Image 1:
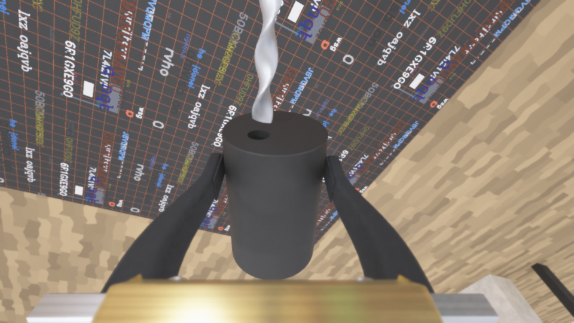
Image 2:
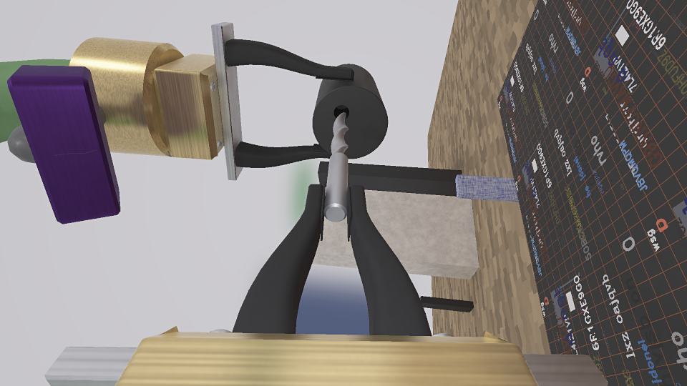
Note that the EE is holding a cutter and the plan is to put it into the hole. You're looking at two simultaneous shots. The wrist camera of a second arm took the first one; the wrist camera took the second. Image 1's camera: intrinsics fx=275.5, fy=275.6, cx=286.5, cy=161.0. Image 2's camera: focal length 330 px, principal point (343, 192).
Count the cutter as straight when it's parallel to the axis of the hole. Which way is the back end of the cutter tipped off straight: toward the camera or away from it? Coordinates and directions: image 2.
The back end is tipped away from the camera.

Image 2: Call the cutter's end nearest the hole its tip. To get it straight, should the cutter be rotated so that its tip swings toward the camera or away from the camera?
Away from the camera

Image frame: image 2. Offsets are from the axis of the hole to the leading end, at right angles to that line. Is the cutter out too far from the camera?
Yes
